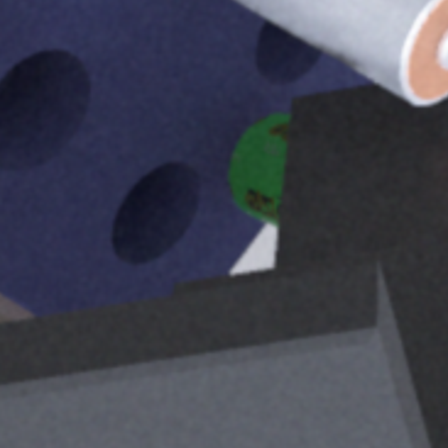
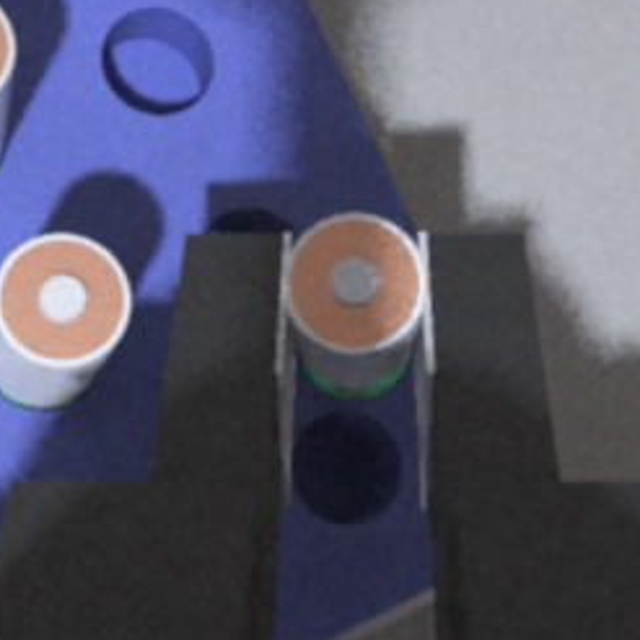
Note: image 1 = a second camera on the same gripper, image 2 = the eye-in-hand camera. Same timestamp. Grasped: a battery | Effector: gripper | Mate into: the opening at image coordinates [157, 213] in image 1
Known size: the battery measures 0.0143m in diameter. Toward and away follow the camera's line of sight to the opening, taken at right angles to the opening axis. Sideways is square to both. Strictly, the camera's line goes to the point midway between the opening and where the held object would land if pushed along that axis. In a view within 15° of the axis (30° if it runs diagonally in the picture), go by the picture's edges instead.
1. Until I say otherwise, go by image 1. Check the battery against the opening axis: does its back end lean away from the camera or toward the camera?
Toward

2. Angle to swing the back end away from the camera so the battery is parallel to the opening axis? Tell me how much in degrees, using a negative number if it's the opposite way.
13

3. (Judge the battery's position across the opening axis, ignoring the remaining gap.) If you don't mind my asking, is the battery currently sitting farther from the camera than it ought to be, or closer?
farther

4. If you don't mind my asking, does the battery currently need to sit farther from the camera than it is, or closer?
closer

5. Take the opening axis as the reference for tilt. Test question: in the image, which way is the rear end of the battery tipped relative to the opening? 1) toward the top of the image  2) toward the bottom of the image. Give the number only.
1

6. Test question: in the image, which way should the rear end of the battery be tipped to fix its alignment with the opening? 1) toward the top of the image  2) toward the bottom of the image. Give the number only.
2

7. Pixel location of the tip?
(270, 164)

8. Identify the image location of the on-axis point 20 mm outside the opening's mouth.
(267, 290)

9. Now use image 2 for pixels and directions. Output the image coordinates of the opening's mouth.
(346, 467)

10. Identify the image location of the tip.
(354, 343)

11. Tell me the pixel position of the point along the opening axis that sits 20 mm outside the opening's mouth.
(386, 454)

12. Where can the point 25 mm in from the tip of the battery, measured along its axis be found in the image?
(354, 317)

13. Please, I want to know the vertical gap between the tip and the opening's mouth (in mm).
5 mm

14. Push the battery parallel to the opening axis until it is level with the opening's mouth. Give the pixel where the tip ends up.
(346, 348)

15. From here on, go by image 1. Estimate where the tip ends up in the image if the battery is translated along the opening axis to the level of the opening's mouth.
(245, 148)
